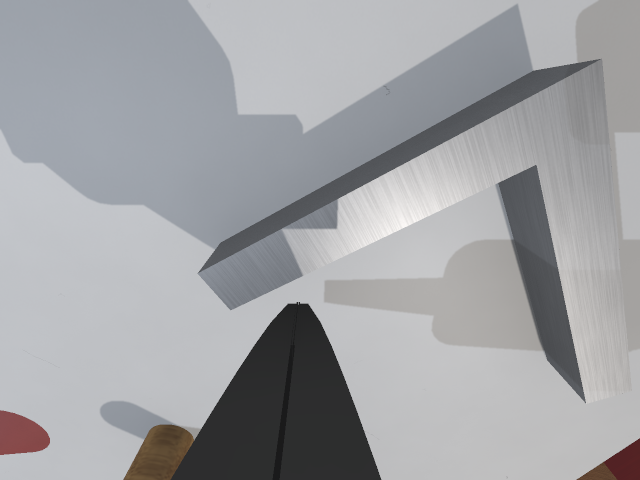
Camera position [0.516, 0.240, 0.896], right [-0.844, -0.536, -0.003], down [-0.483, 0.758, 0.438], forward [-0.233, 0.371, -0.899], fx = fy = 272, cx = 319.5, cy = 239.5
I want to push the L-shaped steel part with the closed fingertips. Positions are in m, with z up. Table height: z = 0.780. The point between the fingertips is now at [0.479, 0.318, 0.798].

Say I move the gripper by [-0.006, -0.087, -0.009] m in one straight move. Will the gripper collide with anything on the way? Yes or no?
Yes
